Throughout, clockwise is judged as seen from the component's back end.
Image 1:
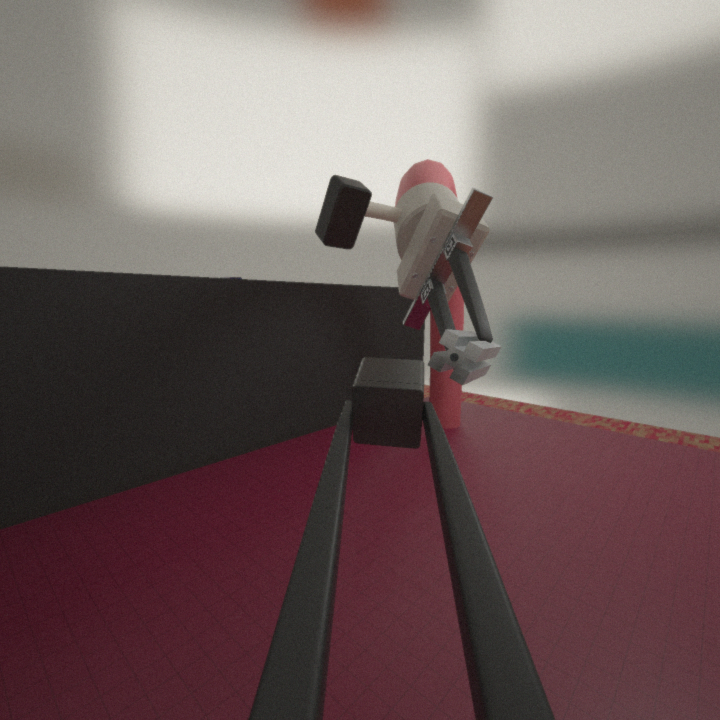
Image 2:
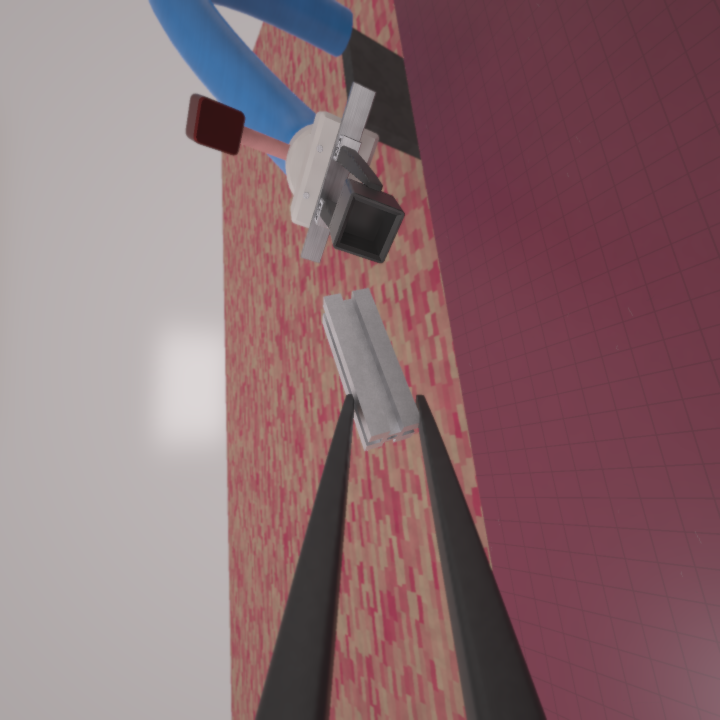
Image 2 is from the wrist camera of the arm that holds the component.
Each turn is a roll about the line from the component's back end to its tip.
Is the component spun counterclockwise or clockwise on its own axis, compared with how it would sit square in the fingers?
clockwise
